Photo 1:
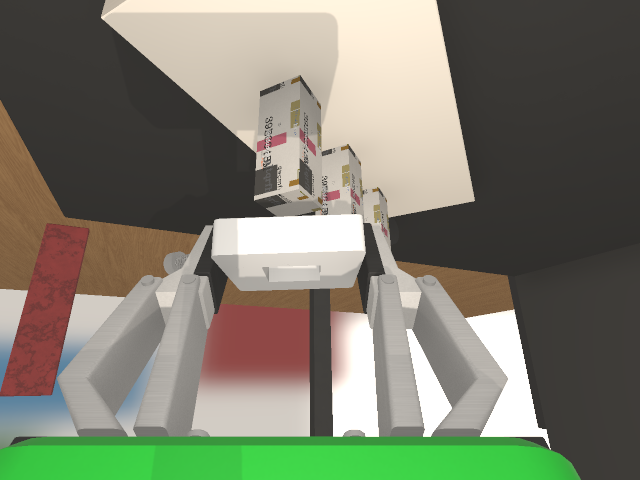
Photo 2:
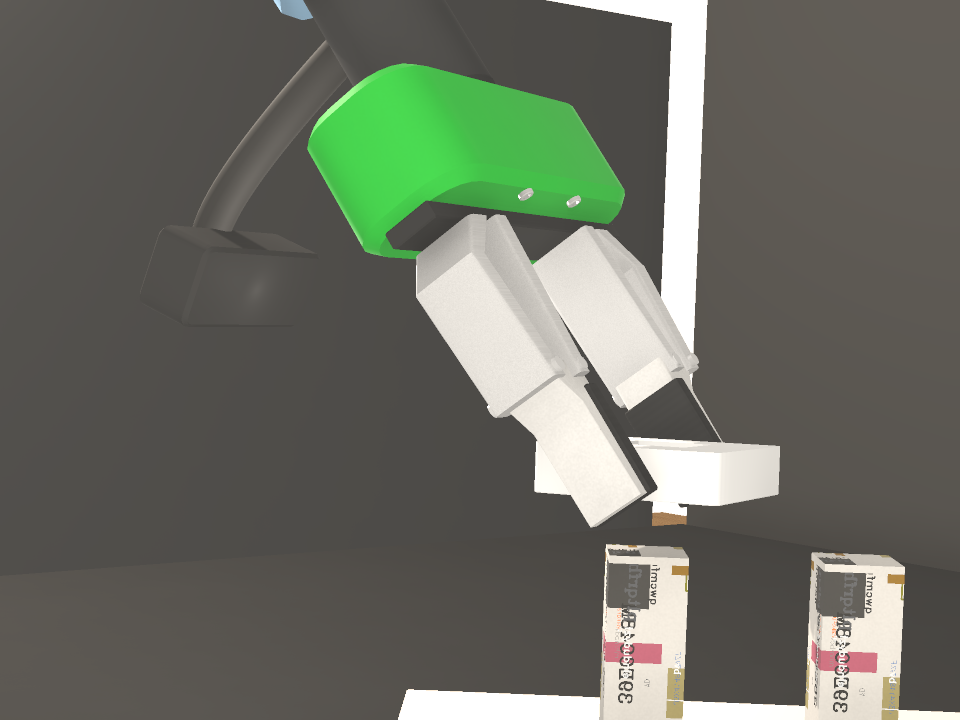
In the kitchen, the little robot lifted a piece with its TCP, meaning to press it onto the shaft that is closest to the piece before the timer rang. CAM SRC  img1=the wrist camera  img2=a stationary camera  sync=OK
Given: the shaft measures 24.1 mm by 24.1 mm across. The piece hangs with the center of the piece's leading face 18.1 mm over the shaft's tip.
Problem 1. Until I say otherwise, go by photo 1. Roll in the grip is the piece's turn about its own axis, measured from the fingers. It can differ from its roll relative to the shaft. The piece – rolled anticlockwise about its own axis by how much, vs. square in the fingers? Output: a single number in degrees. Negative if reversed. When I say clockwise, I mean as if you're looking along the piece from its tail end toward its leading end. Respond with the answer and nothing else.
2

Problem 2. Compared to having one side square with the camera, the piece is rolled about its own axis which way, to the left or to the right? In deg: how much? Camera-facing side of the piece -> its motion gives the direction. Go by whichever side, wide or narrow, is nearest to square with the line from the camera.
Left, 4°

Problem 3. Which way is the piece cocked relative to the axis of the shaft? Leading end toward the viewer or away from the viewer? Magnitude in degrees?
Away, 1°

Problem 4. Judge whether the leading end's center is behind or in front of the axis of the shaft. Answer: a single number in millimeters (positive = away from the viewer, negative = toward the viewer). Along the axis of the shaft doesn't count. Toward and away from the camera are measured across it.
2.5

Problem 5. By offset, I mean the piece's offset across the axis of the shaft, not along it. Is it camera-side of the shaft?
No.

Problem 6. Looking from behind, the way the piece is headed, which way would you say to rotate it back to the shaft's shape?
Counterclockwise.

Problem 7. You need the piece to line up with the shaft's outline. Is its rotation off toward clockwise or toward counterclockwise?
It's off toward clockwise.
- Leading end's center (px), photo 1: (292, 242)
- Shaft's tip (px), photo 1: (289, 205)
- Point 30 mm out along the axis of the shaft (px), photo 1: (288, 265)
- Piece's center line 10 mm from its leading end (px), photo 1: (292, 263)
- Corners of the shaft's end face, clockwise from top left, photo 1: (253, 200), (299, 188), (322, 209), (280, 218)
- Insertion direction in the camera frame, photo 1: [0.00, -0.94, 0.35]
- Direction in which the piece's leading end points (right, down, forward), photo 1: [-0.03, -0.93, 0.36]
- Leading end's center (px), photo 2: (658, 493)
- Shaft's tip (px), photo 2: (646, 551)
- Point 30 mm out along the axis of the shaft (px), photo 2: (650, 454)
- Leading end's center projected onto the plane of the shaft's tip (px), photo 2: (656, 551)
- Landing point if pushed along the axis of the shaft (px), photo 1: (293, 207)

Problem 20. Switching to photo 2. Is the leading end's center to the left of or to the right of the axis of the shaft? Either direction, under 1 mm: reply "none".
Right

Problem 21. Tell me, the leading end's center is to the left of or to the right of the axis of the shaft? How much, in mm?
Right, 3.1 mm
